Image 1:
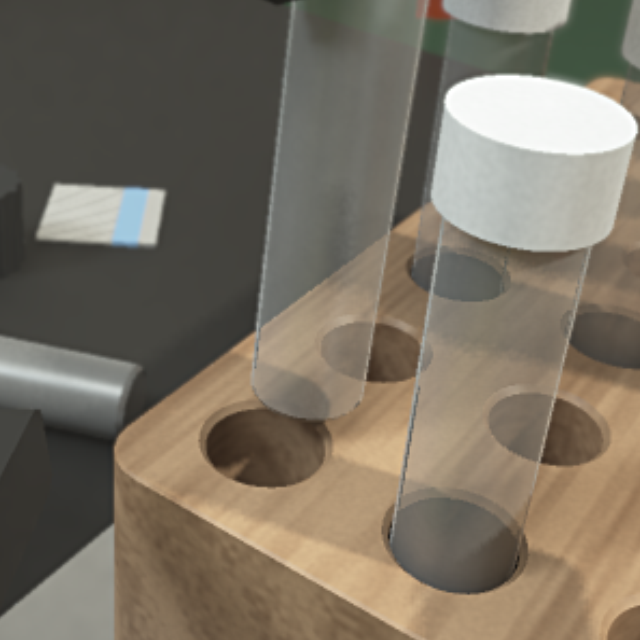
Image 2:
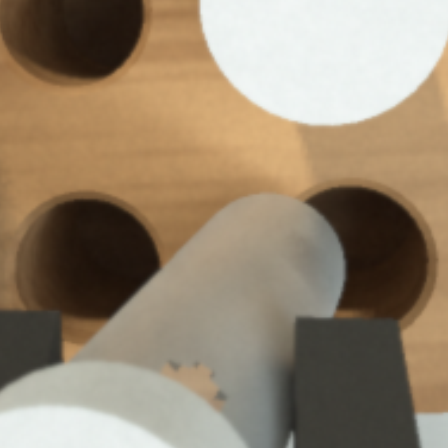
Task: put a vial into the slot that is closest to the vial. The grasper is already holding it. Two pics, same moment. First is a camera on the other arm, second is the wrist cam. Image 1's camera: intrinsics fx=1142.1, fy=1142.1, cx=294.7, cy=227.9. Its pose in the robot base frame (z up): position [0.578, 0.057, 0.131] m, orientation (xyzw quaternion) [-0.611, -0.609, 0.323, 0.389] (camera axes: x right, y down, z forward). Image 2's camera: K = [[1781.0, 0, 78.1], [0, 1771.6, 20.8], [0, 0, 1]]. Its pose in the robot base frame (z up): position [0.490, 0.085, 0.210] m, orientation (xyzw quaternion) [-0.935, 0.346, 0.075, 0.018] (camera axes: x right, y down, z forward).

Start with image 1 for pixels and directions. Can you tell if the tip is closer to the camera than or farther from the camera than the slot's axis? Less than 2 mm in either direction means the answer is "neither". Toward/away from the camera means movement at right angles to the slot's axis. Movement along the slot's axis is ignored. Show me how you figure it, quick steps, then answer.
Tip at (306, 391), slot at (266, 441)
Gap along the axis ≈ 3.2 mm
Pushed straight in, it lands at (304, 412)
Its miss has a component of 32.2 px farther from the camera
Scale that way ≈ 5.33 px/mm
Offset = 32.2 / 5.33 = 6.0 mm
Answer: farther
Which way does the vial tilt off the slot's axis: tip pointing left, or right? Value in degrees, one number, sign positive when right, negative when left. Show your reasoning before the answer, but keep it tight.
Tip at (306, 391)
30 mm back along its center line: (337, 166)
If it were straight, that would be at (329, 170)
The difference has a component of 7.5 px right
At about 9.19 px/mm, that's 7.5 / 9.19 = 0.8 mm
Its back end leans asin(0.8 / 30) = 2° that way, so its tip points left
Answer: -2
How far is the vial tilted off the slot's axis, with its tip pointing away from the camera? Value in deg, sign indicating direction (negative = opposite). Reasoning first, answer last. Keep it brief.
If it were straight, the vial would be seen about 53° from end-on
It's seen about 55° from end-on
Its back end leans 55 - 53 = 2° farther from the camera, so its tip points closer to the camera
Answer: -2
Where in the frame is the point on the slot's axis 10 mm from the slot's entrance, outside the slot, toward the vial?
(272, 372)
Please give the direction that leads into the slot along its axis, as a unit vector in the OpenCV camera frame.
[-0.08, 0.87, 0.49]
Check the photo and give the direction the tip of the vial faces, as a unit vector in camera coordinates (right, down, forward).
[-0.11, 0.89, 0.45]
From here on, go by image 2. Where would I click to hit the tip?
(270, 265)
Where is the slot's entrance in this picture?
(351, 262)
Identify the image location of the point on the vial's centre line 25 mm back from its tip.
(238, 315)
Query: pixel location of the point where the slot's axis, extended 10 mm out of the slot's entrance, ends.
(351, 279)
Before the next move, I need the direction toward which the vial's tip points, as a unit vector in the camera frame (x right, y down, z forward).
[0.20, -0.02, 0.98]
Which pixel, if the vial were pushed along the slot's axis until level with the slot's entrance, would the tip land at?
(271, 260)
